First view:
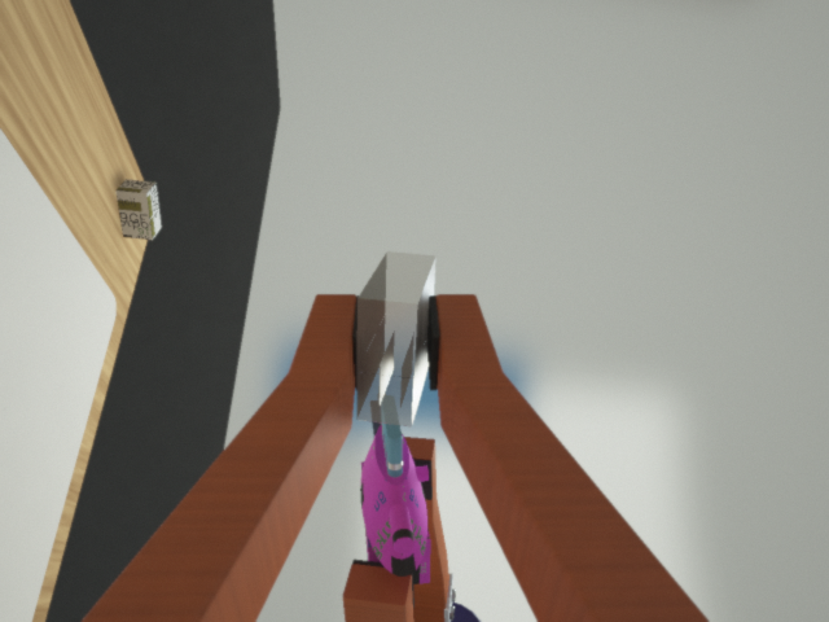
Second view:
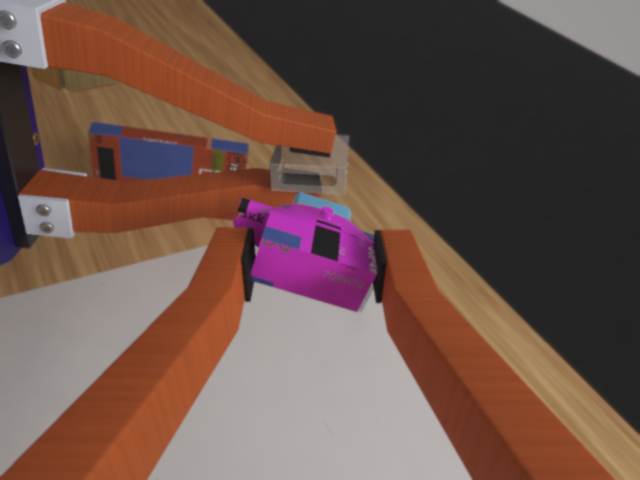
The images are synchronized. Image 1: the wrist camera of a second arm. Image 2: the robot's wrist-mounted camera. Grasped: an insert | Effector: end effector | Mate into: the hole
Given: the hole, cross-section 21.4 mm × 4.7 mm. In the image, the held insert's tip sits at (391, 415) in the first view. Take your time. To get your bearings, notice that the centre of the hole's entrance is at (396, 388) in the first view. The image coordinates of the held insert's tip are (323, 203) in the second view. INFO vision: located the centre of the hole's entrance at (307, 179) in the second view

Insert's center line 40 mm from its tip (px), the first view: (393, 536)
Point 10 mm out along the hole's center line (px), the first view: (395, 424)
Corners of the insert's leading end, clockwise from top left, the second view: (298, 191), (350, 208), (346, 215), (296, 199)
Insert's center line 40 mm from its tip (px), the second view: (311, 275)
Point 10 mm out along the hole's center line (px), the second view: (305, 193)
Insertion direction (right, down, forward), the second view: [0.08, -0.60, 0.80]
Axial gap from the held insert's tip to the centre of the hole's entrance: 12 mm
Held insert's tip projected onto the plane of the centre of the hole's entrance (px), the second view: (325, 186)
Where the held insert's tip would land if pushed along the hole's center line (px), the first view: (392, 373)
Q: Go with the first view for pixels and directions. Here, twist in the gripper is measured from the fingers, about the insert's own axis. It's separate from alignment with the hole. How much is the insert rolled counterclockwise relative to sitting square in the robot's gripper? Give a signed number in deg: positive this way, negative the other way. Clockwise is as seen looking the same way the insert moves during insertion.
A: -17
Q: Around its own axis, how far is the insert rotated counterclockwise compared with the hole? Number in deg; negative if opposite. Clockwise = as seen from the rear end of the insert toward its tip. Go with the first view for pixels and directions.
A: -17
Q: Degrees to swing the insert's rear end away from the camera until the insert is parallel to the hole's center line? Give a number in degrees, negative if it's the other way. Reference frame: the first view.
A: 1
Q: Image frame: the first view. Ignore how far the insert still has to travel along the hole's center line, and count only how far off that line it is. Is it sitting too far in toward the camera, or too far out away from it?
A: Too far out away from it
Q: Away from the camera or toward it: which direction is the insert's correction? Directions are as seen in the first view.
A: Toward the camera.
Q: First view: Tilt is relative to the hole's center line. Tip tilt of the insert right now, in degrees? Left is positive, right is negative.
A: +2°
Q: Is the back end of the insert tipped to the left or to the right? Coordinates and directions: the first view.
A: right
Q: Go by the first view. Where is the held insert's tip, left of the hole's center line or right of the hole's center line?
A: Left
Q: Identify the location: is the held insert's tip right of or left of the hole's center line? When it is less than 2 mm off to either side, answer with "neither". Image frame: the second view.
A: Right
